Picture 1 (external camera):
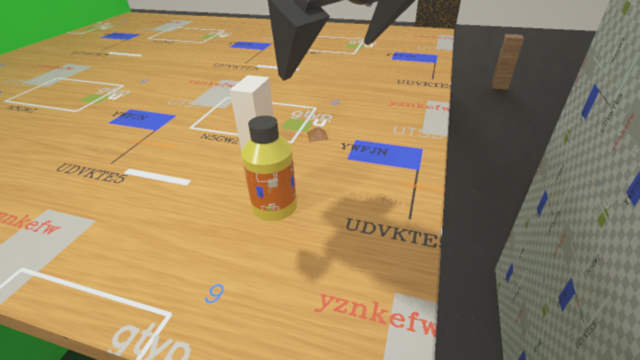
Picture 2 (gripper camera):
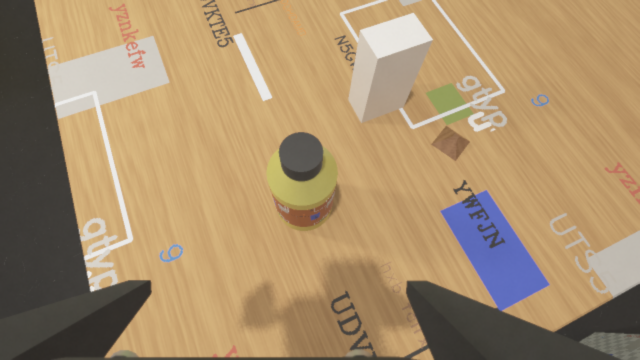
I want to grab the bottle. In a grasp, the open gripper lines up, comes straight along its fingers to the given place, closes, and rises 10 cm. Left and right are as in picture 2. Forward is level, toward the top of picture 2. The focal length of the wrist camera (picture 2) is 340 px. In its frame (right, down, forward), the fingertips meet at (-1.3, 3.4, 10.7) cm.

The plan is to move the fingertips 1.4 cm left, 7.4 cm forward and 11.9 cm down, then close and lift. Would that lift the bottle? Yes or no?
No

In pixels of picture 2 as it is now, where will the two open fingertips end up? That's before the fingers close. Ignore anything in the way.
(222, 192) and (334, 193)

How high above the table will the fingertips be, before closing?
6.7 cm

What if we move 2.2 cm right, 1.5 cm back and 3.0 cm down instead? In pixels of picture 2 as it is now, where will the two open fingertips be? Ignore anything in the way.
(236, 333) and (445, 333)

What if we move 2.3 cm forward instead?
(164, 214) and (399, 216)

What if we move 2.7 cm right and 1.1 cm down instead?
(244, 289) and (474, 289)

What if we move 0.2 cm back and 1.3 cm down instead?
(167, 294) and (397, 295)

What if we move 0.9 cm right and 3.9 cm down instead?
(213, 294) and (403, 294)

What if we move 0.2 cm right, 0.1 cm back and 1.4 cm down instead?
(175, 293) and (403, 293)

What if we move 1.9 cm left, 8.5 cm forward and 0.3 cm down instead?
(146, 71) and (341, 75)

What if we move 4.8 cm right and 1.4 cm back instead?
(303, 333) and (565, 333)
